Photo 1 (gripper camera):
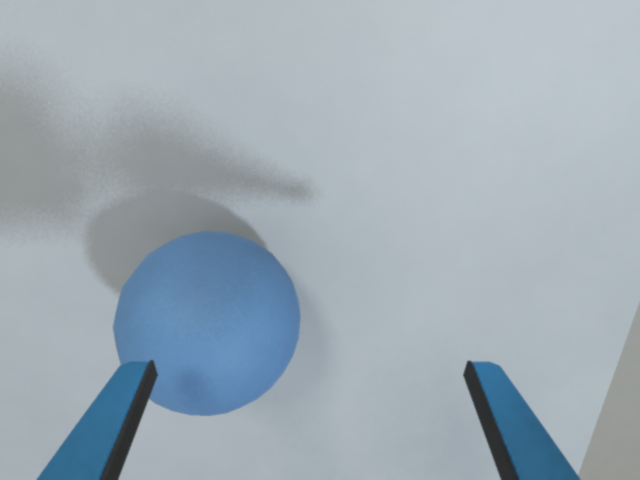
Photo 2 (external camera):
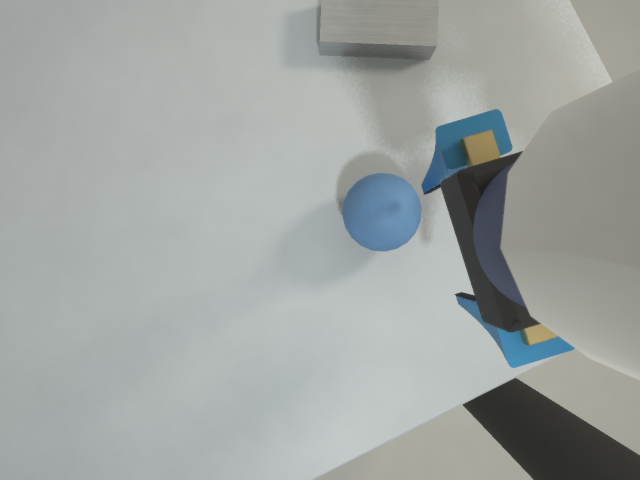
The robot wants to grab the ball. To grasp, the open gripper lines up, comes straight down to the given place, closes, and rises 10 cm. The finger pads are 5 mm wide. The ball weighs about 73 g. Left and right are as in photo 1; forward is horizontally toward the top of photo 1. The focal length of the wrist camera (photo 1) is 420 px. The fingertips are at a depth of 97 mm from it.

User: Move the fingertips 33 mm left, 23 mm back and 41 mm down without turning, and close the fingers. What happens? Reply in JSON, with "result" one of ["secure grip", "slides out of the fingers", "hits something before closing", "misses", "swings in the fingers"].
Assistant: {"result": "secure grip"}
